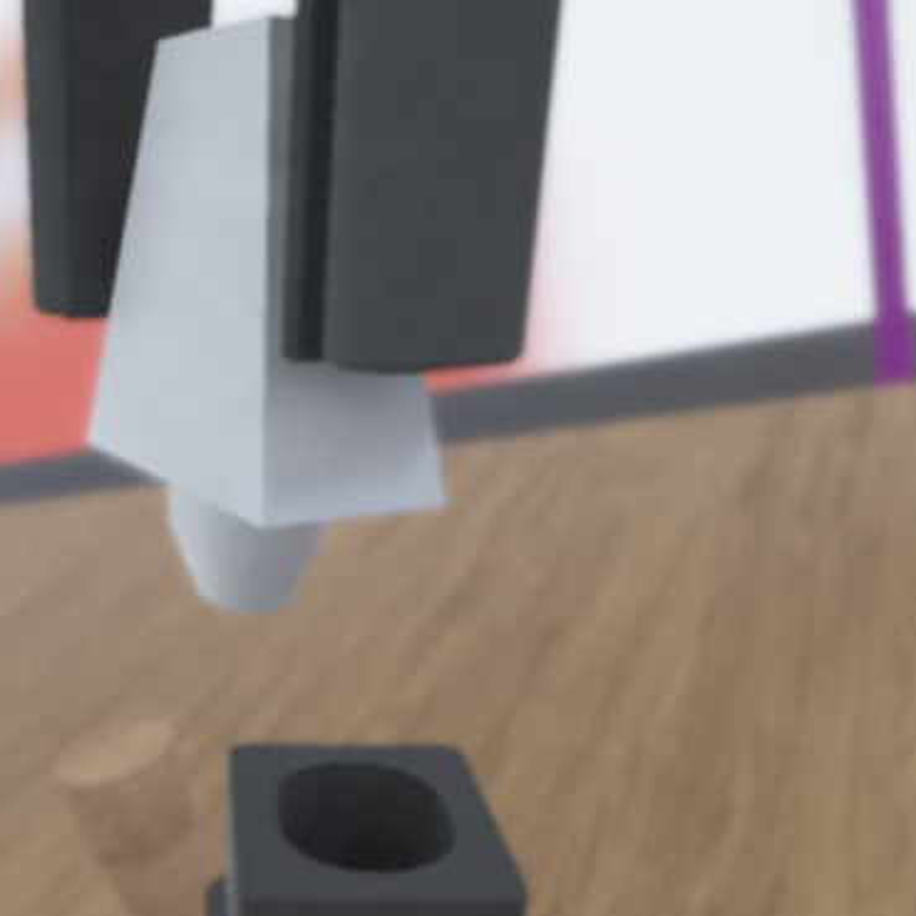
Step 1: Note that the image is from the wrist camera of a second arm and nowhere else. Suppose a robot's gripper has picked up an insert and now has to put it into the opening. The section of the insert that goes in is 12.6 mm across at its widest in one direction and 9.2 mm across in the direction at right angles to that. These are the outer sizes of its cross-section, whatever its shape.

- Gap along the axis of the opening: 10 mm
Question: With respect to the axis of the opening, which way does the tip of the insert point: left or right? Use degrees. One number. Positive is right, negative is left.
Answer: 0
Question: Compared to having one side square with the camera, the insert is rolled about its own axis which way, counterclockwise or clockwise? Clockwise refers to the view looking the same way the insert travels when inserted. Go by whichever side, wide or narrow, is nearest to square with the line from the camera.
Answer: Counterclockwise
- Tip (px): (243, 595)
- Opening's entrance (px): (362, 812)
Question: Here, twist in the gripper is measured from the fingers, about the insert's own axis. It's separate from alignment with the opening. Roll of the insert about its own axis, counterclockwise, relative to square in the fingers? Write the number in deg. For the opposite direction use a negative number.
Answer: -7
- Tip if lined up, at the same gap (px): (372, 665)
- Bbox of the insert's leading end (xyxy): [199, 580, 289, 612]
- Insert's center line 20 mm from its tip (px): (251, 300)
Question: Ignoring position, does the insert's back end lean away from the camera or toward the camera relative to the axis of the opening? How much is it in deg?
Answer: 0°
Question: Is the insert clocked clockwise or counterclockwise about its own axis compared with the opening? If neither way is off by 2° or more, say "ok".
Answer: Counterclockwise
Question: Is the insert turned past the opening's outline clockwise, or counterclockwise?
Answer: counterclockwise
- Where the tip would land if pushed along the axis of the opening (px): (240, 725)
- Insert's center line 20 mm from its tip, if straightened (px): (251, 300)
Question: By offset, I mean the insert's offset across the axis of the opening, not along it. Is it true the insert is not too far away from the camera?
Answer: No
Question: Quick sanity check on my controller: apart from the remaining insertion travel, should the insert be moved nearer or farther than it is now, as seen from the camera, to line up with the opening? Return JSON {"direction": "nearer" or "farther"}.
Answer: {"direction": "nearer"}
